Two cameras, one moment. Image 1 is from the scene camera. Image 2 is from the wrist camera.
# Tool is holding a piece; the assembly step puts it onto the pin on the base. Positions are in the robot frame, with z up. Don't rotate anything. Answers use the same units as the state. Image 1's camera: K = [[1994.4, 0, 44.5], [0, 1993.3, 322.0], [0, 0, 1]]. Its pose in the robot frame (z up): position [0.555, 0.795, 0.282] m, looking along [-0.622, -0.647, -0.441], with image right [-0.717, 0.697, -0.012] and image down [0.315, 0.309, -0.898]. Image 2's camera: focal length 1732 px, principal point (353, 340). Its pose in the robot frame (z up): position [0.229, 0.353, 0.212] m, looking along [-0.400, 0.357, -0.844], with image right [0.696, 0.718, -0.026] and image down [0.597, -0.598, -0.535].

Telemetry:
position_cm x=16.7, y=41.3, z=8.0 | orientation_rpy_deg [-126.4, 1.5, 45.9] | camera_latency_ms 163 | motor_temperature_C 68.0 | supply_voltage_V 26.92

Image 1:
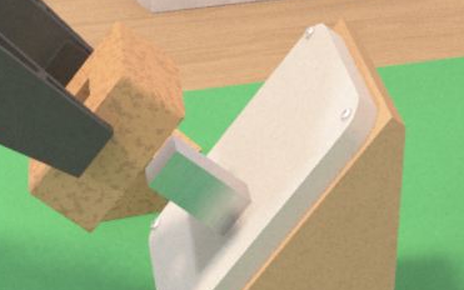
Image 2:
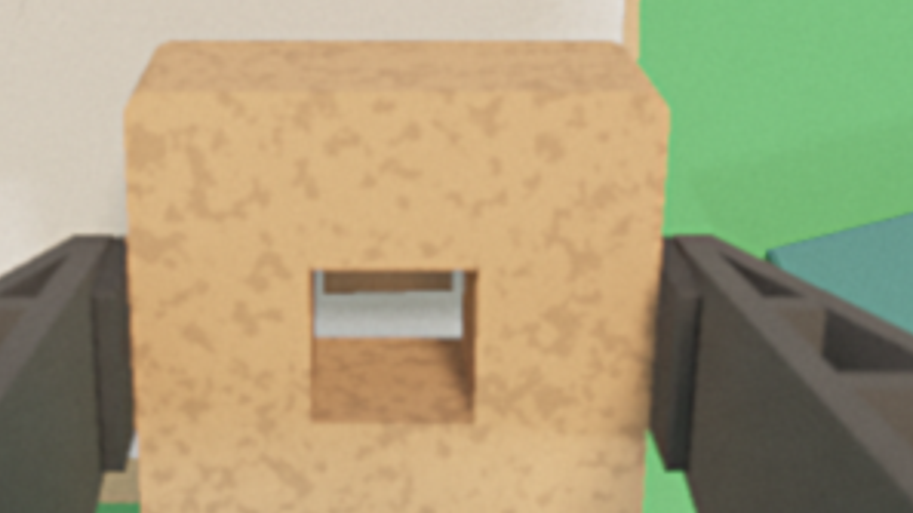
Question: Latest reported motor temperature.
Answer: 68.0 C

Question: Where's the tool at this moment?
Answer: x=16.7, y=41.3, z=8.0

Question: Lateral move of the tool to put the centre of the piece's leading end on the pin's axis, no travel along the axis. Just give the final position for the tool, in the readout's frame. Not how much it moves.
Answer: x=16.7, y=41.3, z=8.1
